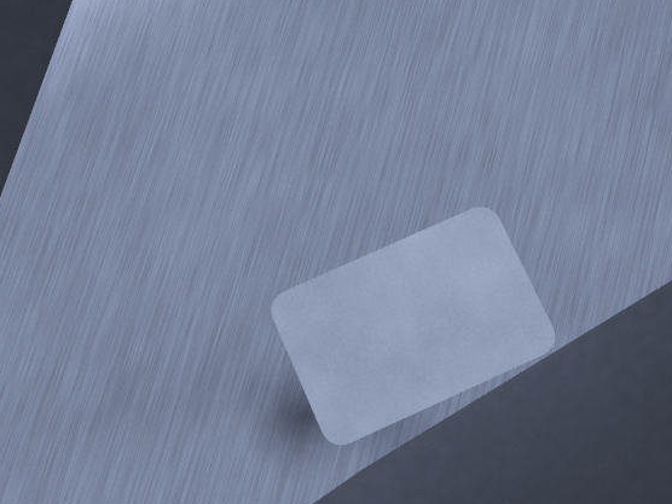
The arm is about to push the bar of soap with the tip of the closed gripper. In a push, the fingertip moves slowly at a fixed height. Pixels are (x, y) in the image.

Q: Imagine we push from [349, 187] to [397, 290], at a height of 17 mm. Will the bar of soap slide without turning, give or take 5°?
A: Yes
